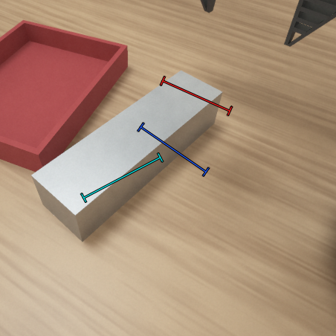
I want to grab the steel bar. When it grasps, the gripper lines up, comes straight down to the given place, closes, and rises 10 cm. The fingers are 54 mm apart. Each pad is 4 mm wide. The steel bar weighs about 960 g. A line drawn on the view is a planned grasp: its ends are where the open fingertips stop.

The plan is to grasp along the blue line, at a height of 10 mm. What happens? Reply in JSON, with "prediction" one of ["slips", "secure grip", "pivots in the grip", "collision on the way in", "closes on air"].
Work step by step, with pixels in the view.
Open fingertips: [140, 127] and [205, 171]
Way in: a finger hits the steel bar at [138, 107].
Answer: {"prediction": "collision on the way in"}
